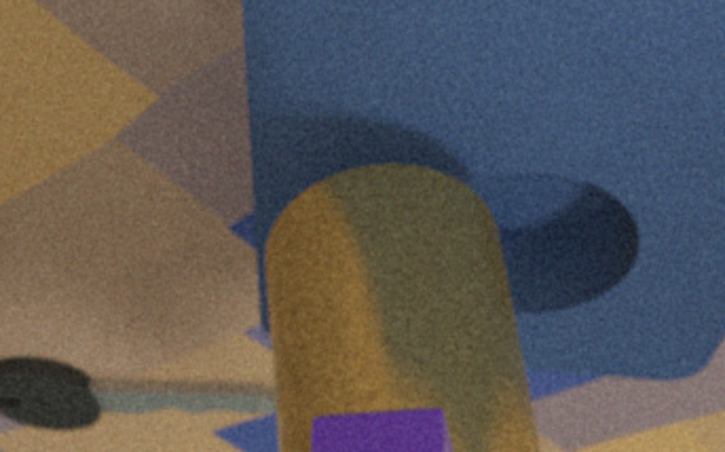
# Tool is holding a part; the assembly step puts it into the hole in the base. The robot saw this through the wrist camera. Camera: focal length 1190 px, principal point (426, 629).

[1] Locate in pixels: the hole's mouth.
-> (527, 249)
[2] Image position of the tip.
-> (381, 245)
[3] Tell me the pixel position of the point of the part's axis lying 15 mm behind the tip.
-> (395, 345)
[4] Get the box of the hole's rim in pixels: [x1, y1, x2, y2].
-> [417, 172, 639, 314]
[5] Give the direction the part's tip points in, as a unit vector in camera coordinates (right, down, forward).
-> [-0.12, -0.88, 0.45]
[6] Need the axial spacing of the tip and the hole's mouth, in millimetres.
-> 6.4 mm
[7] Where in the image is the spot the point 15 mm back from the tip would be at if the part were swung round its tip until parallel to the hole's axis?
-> (374, 356)
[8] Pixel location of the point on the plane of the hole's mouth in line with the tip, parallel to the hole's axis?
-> (384, 201)
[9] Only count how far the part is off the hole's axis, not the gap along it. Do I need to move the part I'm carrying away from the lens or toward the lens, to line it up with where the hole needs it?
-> I need to move it away from the lens.
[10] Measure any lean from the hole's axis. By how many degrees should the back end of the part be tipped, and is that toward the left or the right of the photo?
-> 9°, toward the left.
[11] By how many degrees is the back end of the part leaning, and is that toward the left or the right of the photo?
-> 9°, toward the right.
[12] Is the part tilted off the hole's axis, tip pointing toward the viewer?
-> no
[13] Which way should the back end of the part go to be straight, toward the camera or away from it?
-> Away from the camera, by 7°.
